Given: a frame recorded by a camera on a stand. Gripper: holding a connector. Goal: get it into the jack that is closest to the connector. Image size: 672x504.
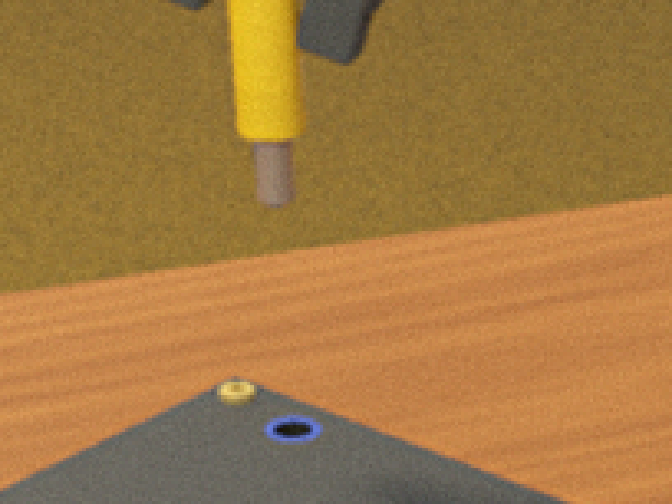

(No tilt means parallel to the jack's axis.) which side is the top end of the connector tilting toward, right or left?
left
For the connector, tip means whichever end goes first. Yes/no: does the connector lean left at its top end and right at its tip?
yes
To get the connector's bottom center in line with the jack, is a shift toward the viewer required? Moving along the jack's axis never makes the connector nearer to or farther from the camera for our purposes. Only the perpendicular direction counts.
no
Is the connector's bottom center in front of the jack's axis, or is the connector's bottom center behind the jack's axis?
in front
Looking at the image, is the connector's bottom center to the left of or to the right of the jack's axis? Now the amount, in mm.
left, 2 mm
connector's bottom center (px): (277, 202)
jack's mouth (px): (293, 429)
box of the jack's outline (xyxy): [273, 420, 312, 438]
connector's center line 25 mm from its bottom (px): (265, 32)
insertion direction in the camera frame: [-0.03, 0.86, 0.51]
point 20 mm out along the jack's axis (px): (290, 308)
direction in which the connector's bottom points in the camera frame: [0.01, 0.86, 0.50]
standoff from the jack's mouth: 38 mm
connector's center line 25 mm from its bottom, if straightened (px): (273, 32)
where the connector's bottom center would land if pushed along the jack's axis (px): (283, 441)
